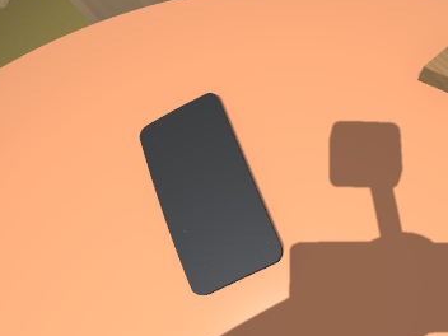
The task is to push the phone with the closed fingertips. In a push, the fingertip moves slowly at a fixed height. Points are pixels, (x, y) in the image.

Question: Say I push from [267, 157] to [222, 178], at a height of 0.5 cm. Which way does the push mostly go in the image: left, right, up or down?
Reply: left

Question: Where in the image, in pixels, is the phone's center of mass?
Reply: [203, 187]

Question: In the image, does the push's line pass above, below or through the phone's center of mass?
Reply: Through it

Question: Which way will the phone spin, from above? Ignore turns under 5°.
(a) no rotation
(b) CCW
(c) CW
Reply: a
